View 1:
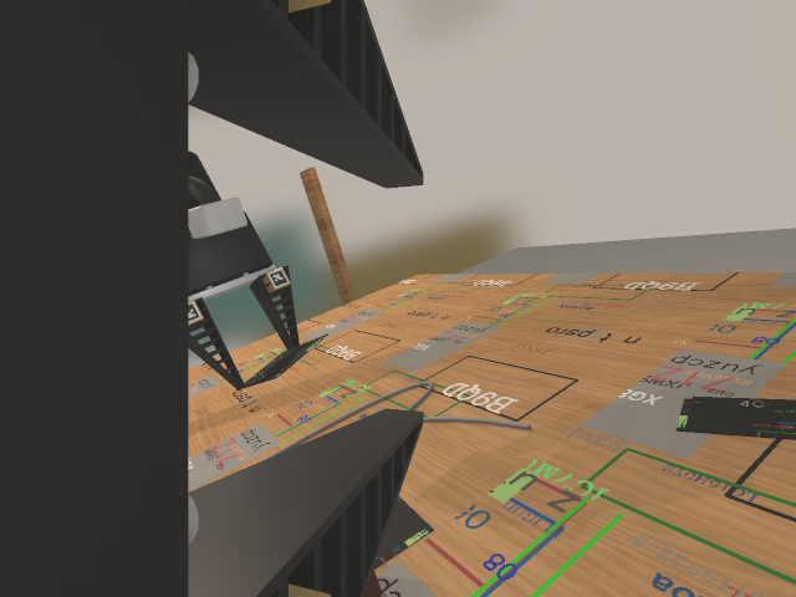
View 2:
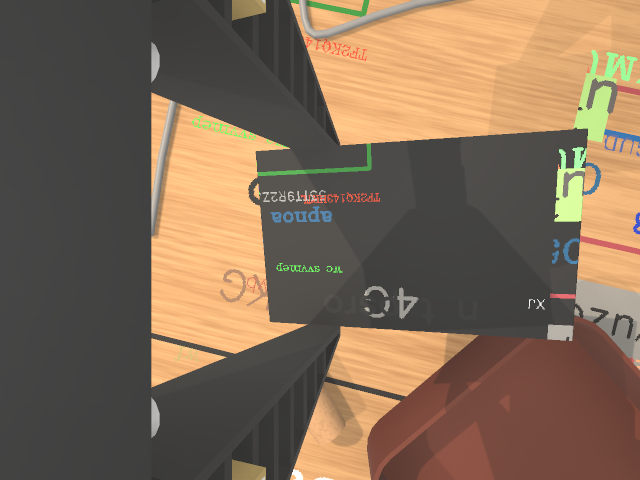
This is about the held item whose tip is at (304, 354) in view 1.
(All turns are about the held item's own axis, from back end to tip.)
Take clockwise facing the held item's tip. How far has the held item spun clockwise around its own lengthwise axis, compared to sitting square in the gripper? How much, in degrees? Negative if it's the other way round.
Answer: -11
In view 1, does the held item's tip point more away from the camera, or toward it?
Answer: toward
